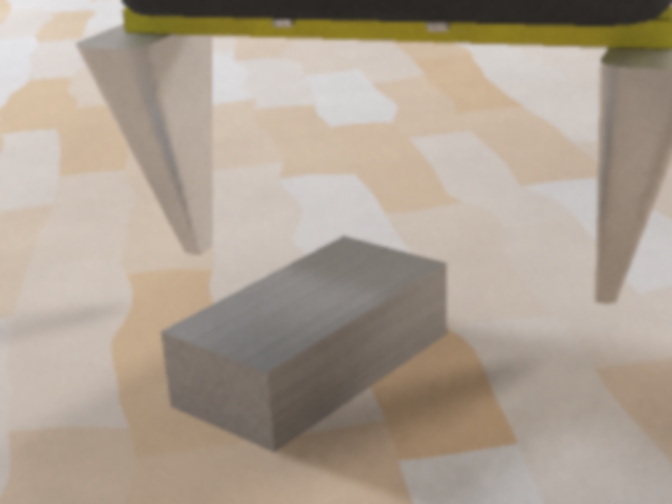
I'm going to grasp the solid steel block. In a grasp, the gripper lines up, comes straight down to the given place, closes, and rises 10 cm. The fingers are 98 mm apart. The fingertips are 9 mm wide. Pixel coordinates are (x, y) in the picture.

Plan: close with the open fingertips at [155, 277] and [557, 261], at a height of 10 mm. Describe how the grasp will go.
It slips out as the fingers close.
